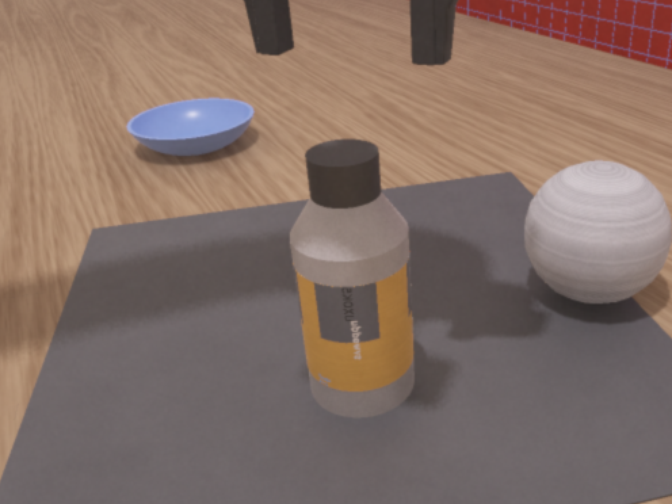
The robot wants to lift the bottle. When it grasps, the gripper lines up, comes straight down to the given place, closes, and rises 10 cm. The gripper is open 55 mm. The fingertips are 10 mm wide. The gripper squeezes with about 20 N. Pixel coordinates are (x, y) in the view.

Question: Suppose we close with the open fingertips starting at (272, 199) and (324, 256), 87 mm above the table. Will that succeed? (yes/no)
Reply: no
